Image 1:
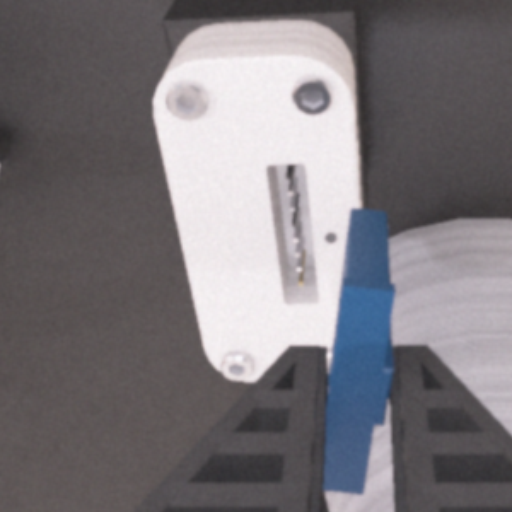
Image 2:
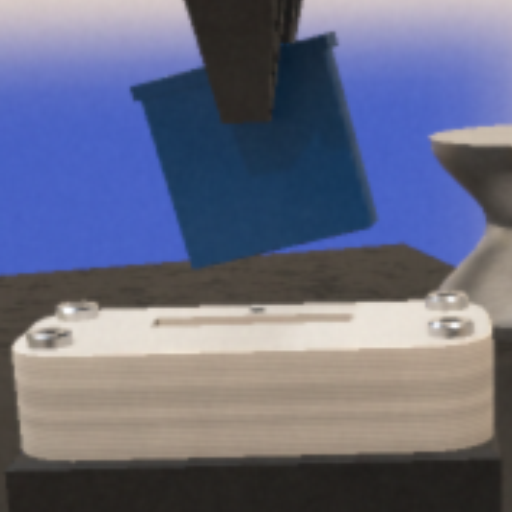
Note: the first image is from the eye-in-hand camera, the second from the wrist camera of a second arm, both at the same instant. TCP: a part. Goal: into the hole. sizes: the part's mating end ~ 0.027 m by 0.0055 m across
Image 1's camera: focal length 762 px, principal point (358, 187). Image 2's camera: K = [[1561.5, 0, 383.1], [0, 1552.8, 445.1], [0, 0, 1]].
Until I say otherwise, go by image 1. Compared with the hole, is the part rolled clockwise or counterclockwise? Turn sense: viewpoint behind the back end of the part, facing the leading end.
Clockwise
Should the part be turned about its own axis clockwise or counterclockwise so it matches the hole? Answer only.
Counterclockwise
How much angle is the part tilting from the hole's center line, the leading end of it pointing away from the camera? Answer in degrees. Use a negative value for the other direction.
13
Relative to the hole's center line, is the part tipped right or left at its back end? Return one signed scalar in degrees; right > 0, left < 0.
-2
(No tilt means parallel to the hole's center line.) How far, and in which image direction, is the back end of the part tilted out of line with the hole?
2° to the left
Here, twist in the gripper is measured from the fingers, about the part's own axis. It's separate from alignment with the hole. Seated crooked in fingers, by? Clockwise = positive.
+7°
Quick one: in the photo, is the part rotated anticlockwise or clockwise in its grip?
It's rotated clockwise in its grip.
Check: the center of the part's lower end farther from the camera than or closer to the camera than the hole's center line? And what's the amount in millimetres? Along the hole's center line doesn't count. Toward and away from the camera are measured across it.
Farther, 2.9 mm
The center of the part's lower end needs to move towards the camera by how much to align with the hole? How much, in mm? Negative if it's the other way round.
2.9
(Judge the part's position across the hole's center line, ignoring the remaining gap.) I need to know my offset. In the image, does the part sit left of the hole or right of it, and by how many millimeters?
Right of it, 10.2 mm
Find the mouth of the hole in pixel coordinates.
(294, 238)
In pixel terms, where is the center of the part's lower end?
(357, 291)
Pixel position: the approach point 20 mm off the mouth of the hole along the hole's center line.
(283, 326)
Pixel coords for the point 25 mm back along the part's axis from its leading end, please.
(353, 388)
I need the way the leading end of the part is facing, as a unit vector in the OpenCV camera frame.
[0.02, -0.34, 0.94]
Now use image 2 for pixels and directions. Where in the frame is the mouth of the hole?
(253, 319)
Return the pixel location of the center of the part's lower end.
(285, 245)
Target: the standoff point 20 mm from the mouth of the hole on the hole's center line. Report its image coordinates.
(245, 173)
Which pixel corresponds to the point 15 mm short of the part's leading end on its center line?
(255, 142)
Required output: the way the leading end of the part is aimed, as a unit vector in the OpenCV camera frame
[0.26, 0.93, 0.27]
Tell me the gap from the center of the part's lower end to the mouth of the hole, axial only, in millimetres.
8.5 mm
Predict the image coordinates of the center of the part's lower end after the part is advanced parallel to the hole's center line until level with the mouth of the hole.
(288, 305)
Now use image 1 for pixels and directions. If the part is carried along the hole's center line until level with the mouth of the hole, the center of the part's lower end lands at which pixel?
(357, 256)
